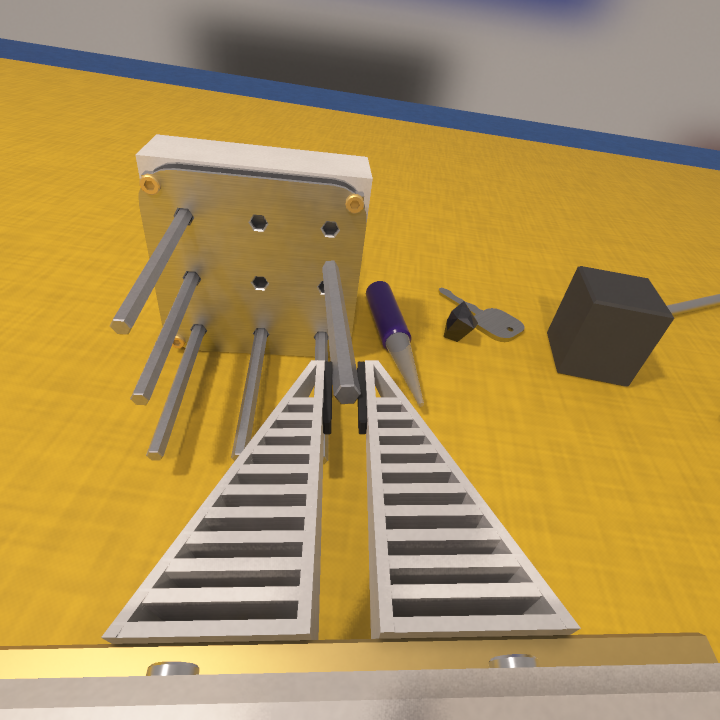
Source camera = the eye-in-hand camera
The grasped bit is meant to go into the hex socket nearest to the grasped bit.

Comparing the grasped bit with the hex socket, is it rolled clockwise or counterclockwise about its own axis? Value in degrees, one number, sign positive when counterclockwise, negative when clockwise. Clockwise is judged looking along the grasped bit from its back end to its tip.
6
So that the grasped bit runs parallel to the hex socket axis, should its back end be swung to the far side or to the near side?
Far side
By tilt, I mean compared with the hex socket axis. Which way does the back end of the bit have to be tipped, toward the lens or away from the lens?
Away from the lens
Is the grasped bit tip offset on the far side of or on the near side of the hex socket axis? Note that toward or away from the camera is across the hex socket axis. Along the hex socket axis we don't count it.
Far side
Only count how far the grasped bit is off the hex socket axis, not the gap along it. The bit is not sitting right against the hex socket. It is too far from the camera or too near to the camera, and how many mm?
Too far from the camera, by 2 mm.
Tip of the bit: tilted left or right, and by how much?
Left by 2°
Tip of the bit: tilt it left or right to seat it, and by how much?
Right by 2°
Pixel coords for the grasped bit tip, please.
[330, 267]
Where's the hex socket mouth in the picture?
[330, 229]
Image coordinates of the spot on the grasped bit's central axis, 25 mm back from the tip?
[334, 296]
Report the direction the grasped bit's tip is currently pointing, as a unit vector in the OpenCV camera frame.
[-0.10, -0.51, 0.85]
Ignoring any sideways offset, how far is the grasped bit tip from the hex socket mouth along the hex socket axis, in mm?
27 mm
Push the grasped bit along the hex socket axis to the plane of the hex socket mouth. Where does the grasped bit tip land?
[329, 233]
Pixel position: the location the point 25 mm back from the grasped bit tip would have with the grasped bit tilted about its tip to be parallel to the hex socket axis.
[331, 308]
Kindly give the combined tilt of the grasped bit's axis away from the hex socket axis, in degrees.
10
